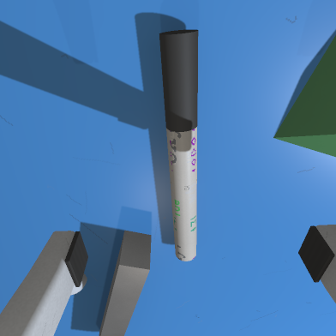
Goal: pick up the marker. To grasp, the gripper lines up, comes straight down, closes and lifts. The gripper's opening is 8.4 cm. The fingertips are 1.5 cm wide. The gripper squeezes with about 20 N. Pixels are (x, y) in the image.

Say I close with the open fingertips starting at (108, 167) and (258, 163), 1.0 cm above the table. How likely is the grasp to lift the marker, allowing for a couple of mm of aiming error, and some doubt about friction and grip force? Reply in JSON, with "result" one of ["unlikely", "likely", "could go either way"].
{"result": "could go either way"}
